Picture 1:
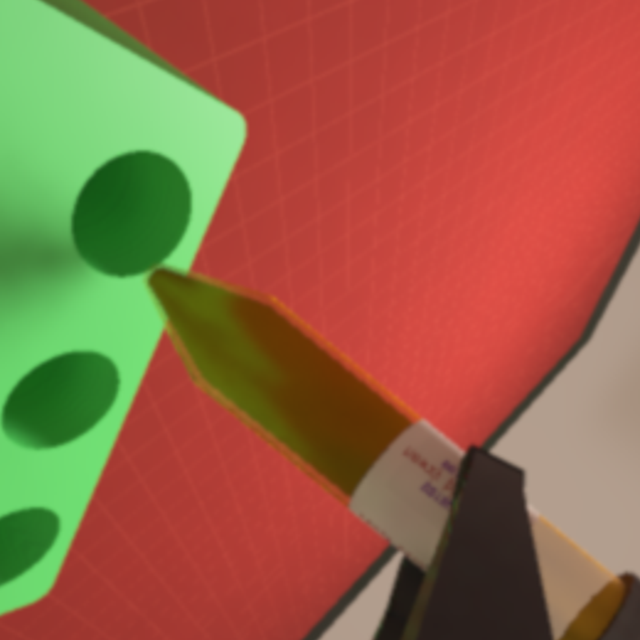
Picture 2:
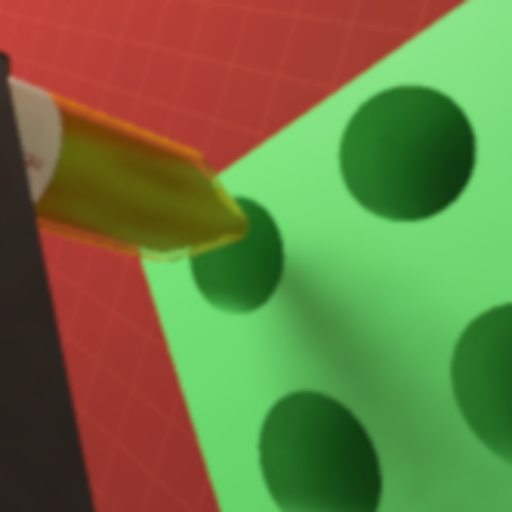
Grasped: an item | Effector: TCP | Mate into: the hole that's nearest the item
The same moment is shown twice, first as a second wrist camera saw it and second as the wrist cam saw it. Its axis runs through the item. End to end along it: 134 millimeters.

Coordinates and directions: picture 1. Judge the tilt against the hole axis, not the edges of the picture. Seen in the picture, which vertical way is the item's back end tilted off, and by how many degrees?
Down, 2°
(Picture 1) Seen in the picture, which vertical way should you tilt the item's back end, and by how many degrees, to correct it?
Up, 2°
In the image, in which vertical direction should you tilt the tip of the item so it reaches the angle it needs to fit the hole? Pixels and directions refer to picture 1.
Down
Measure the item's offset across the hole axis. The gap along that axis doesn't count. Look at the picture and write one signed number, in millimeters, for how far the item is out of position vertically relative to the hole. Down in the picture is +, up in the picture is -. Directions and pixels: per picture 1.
+7.6 mm
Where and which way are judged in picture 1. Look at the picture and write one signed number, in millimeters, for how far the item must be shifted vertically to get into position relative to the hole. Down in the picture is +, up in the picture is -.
-7.6 mm
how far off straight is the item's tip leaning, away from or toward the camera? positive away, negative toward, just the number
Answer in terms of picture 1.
-6°
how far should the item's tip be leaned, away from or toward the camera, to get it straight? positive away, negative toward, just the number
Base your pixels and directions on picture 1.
+6°
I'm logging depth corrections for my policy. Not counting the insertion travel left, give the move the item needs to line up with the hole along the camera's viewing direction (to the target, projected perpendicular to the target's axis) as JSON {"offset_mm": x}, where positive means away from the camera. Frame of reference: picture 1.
{"offset_mm": -5.1}
